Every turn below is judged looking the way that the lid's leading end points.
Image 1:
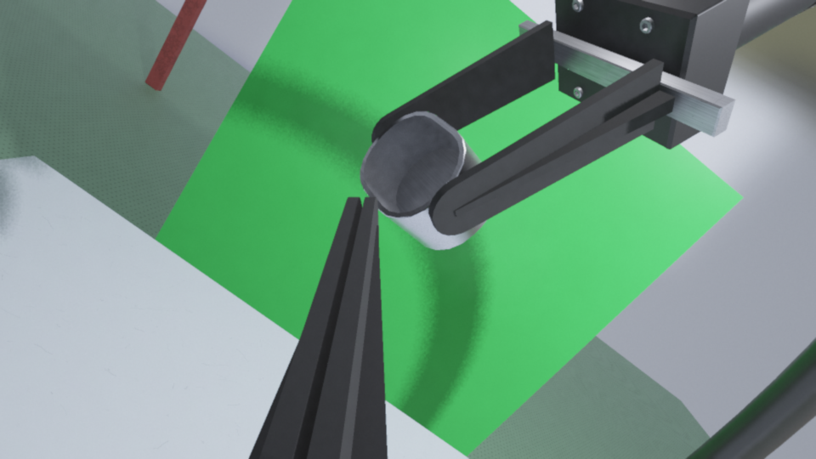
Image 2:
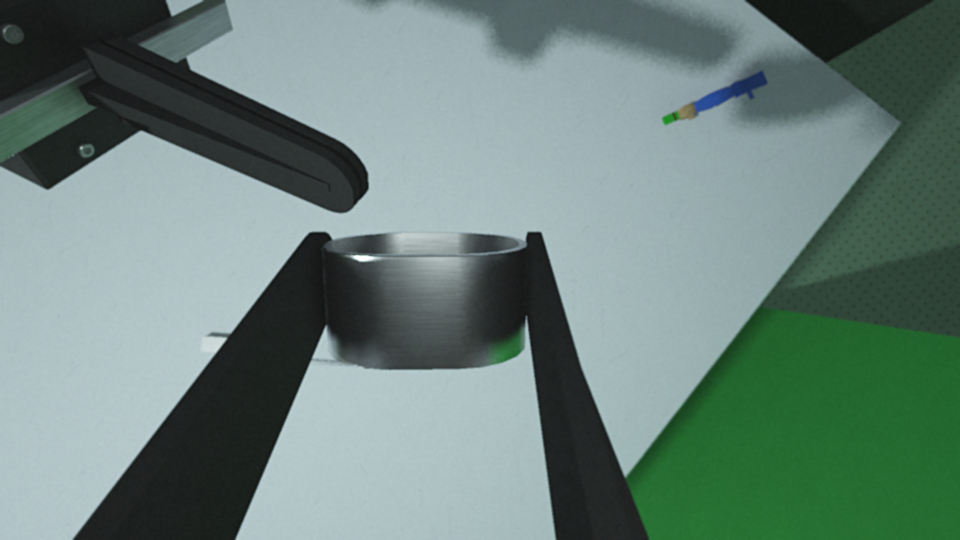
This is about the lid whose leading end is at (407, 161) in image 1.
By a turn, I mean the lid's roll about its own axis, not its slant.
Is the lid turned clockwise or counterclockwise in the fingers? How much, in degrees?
3° clockwise
